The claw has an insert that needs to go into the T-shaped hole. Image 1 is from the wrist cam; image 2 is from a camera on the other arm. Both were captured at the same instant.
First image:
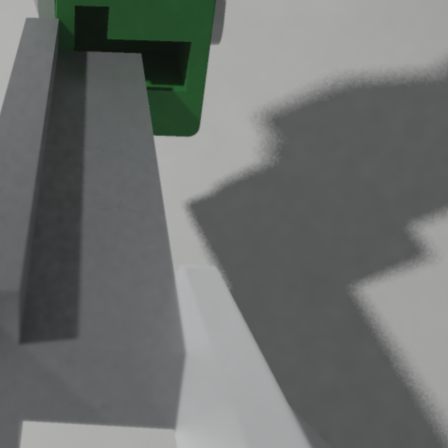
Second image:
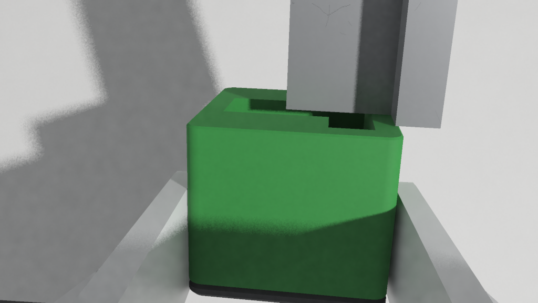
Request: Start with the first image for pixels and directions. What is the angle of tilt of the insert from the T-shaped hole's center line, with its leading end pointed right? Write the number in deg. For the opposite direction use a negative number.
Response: 0
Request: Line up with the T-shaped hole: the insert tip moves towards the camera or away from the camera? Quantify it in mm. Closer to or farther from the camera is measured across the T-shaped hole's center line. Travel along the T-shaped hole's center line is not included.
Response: 2.2 mm towards
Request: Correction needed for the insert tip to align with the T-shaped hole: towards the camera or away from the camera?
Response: Towards
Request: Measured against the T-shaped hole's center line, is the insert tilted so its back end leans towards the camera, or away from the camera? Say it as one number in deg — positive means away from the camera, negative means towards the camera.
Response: -1
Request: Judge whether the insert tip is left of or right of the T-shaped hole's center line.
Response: Left
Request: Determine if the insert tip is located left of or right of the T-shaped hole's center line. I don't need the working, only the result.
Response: Left
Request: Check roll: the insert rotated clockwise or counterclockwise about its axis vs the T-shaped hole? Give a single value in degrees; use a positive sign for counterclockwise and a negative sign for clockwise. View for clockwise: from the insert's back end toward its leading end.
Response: 0
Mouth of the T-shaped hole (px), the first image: [130, 65]
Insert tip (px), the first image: [82, 75]
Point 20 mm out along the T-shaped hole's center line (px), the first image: [133, 93]
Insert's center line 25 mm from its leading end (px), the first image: [80, 111]
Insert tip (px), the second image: [357, 105]
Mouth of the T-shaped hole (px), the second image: [298, 107]
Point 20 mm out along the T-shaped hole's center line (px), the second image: [303, 11]
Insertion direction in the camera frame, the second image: [-0.03, 0.95, 0.30]
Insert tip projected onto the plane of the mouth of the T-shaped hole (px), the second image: [357, 107]
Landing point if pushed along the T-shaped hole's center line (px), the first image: [82, 75]
